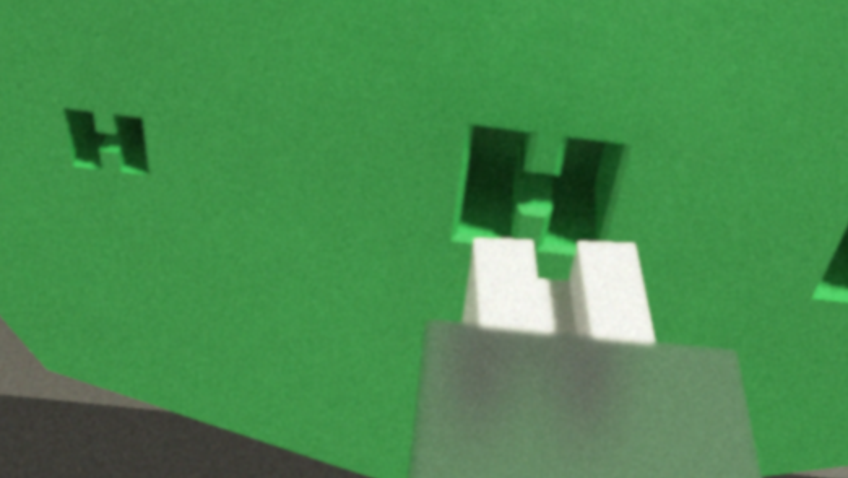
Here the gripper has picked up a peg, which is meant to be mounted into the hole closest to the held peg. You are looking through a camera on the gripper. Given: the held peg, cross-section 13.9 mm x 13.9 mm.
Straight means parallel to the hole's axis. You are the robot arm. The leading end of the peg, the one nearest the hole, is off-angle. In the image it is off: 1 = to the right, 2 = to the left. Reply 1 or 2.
2
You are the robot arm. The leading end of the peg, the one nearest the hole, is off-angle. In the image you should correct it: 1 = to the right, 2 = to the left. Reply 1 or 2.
1
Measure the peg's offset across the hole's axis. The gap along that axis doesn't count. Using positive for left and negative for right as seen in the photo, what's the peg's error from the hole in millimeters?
-1 mm
